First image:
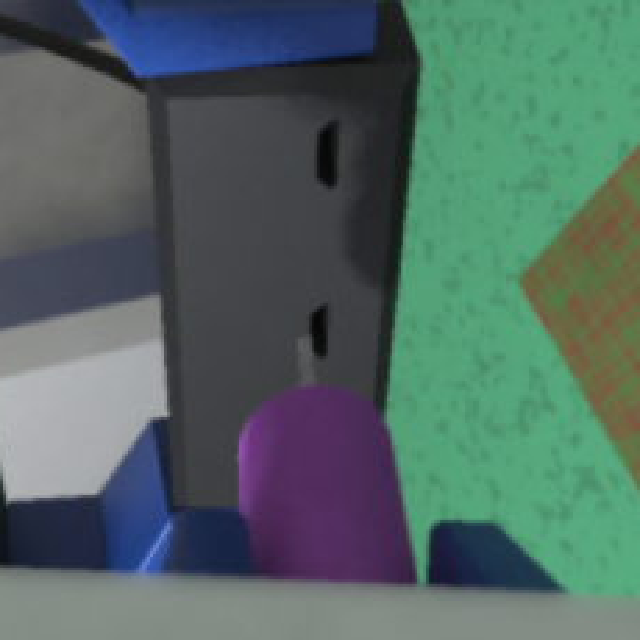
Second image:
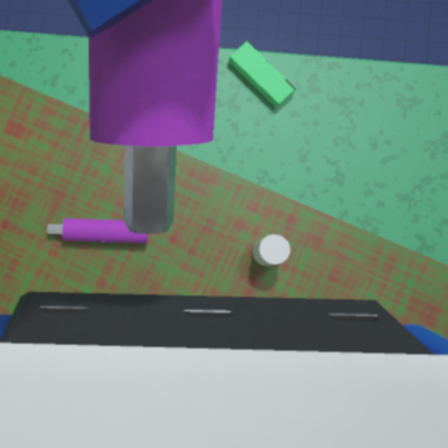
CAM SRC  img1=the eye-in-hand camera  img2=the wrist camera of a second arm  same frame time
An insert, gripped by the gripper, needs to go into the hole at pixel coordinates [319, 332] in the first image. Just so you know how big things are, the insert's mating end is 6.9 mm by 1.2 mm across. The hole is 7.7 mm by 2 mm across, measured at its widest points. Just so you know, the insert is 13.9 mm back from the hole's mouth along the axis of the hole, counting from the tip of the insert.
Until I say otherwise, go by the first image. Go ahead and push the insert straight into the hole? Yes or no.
No. Roll the insert 3 degrees clockwise, as seen from its back end. Shift the insert 2 mm right and 10 mm farther from the camera. Then push it straight in.
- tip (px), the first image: (304, 352)
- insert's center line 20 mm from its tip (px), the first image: (322, 524)
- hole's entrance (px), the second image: (208, 314)
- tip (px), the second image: (148, 232)
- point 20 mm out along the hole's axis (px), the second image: (219, 185)
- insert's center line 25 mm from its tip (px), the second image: (153, 38)
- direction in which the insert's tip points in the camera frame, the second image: [0.00, 0.95, 0.31]
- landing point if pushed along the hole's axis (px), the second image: (145, 321)
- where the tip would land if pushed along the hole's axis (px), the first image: (294, 260)
